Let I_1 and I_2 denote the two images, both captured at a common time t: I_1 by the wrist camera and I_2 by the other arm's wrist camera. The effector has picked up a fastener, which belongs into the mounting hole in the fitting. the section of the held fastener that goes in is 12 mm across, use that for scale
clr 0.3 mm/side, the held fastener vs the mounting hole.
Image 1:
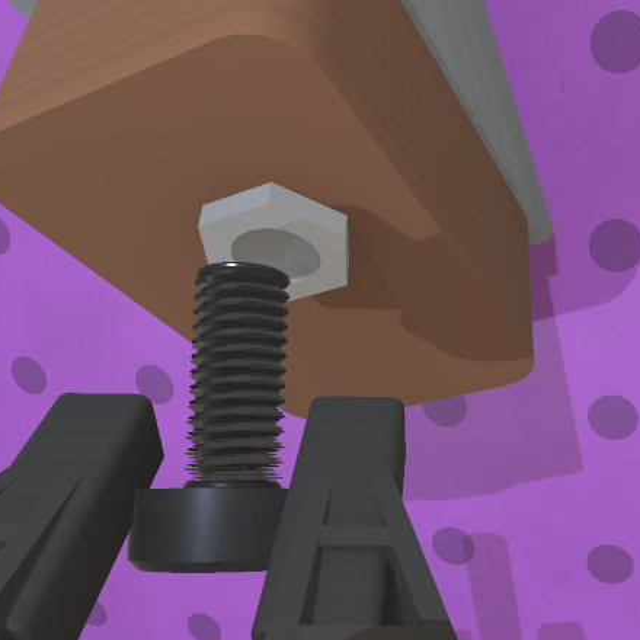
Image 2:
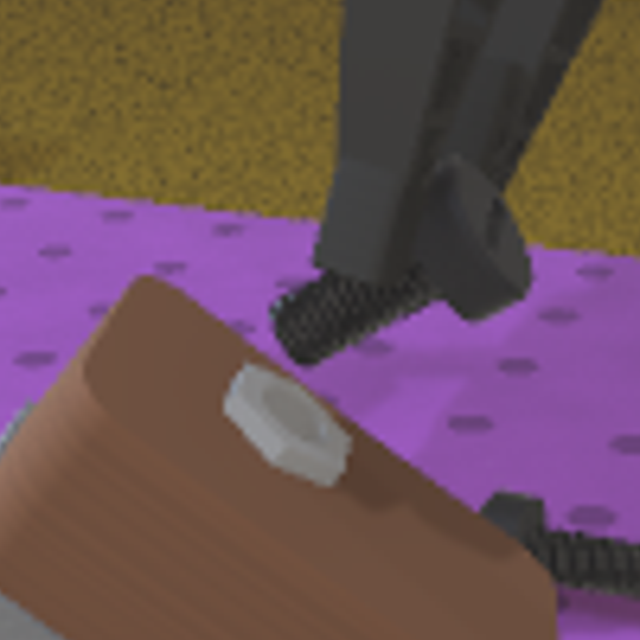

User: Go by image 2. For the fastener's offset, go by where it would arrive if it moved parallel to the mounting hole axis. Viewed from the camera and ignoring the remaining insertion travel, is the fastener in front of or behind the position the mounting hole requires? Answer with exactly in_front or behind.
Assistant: behind
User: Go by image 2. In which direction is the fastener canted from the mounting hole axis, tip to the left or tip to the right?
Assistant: left
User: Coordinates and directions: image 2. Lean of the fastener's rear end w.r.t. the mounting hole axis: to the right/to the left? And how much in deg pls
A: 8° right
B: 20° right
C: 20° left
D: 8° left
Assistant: B
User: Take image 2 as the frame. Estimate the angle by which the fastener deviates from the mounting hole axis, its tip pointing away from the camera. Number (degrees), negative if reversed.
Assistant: 5
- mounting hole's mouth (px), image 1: (276, 257)
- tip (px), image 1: (243, 274)
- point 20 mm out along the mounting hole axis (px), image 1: (256, 379)
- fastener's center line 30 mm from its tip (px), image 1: (231, 513)
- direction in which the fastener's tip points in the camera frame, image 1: [-0.01, -0.98, 0.20]
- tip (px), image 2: (291, 334)
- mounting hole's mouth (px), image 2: (295, 415)
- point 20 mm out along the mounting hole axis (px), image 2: (376, 319)
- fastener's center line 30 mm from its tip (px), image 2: (458, 244)
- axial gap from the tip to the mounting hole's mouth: 9 mm
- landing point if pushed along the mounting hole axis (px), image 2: (255, 378)
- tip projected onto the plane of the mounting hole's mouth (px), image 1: (254, 219)
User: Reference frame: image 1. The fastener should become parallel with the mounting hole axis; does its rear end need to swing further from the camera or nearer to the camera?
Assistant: nearer
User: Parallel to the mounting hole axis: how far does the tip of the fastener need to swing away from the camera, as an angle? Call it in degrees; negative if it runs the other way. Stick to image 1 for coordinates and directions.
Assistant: 19
